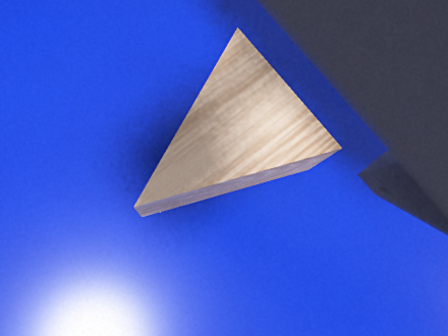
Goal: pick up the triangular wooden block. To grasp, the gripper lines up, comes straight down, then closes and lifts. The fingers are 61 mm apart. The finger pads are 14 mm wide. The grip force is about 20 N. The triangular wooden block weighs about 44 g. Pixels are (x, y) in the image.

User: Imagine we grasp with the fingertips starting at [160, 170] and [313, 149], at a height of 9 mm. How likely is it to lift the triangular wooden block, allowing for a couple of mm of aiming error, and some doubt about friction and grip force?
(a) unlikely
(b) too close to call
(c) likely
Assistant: a
